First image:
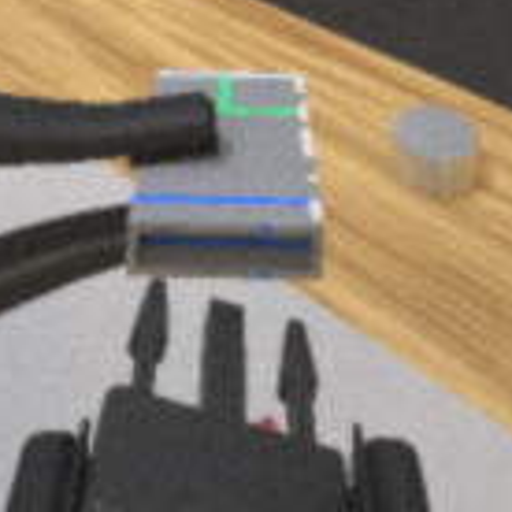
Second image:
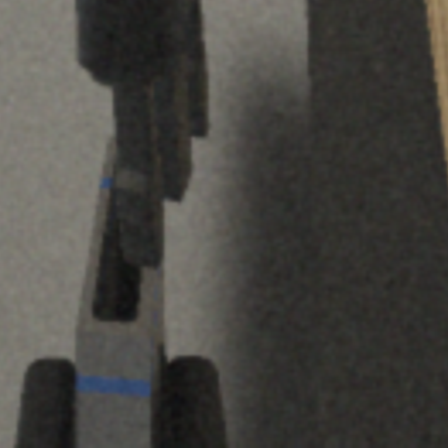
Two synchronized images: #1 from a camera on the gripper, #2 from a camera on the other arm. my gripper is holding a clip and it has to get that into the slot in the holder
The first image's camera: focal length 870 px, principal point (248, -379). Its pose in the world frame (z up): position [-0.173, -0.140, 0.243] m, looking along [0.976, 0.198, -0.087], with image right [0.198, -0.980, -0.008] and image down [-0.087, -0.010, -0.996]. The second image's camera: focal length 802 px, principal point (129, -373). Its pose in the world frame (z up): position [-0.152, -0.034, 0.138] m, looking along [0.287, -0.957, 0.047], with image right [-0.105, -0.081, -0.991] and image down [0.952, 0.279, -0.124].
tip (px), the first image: (224, 314)
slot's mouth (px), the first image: (225, 251)
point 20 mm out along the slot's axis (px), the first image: (222, 354)
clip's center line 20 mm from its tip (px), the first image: (221, 424)
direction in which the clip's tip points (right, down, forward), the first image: [-0.01, 0.10, 0.99]
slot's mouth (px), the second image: (125, 221)
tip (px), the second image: (170, 187)
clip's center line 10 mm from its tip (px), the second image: (166, 112)
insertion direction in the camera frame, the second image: [0.01, 1.00, 0.08]
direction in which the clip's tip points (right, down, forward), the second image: [0.07, 1.00, 0.07]
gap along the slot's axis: 5.0 mm
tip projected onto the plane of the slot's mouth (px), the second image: (171, 223)
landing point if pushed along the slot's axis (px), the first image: (224, 290)
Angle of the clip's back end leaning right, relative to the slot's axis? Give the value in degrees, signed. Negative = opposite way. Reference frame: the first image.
0
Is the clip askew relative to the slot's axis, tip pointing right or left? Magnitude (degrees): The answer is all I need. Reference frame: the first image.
0°
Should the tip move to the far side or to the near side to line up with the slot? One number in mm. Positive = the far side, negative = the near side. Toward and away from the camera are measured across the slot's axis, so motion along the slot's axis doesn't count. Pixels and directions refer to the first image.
-5.8
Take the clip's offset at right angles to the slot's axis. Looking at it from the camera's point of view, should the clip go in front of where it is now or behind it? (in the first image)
front
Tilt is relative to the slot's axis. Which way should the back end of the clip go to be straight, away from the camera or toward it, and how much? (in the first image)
Away from the camera, 3 degrees.
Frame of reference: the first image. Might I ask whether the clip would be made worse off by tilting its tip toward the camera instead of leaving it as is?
No
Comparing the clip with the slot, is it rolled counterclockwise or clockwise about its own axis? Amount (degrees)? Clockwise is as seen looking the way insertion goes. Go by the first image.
clockwise, 14°
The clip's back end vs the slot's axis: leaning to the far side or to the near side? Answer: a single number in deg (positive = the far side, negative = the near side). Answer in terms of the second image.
0
